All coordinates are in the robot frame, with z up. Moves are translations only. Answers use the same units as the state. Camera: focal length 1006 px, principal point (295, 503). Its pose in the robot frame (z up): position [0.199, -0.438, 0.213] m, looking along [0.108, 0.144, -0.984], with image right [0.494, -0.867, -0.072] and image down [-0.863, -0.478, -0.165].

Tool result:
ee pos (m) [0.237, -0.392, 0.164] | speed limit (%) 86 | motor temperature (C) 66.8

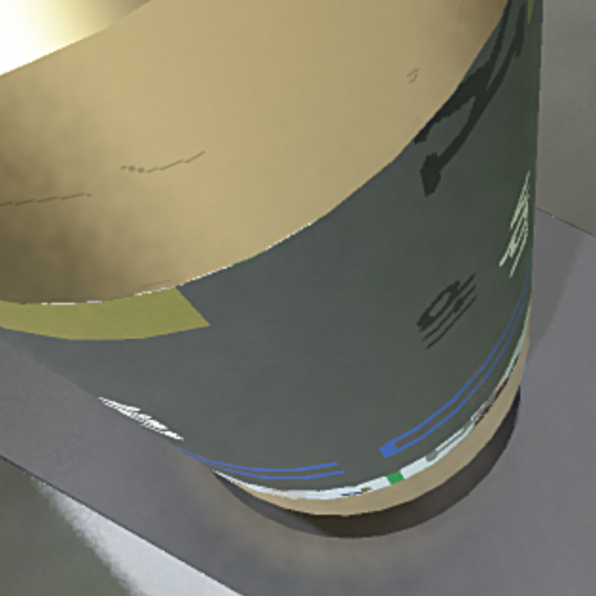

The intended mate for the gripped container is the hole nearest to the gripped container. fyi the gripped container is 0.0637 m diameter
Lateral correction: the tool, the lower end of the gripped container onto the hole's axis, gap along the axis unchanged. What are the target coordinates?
[0.236, -0.394, 0.164]
